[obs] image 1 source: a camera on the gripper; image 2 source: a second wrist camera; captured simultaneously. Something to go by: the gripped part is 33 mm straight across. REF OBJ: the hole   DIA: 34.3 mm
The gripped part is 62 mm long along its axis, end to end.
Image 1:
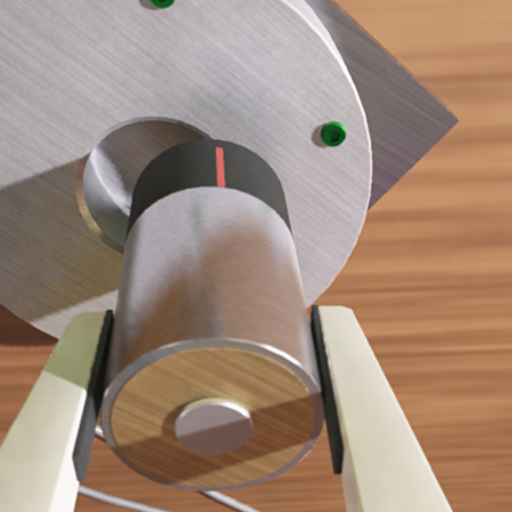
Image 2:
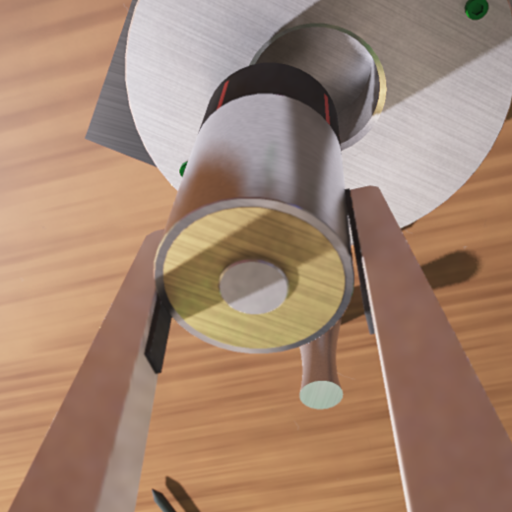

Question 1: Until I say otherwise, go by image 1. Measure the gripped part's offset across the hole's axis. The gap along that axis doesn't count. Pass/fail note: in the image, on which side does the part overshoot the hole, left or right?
Right
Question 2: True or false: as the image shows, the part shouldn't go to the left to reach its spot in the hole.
False
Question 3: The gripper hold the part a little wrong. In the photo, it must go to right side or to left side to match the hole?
Left side
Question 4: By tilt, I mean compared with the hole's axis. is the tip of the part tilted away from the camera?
no
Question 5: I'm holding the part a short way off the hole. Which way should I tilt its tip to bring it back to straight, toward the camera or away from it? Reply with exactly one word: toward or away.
away
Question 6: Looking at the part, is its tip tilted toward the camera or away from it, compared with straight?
toward
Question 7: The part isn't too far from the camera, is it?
No, it isn't.
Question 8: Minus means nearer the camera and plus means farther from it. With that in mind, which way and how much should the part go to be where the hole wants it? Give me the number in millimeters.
+3 mm
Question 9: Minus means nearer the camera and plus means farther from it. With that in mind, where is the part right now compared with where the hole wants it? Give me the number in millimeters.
-3 mm
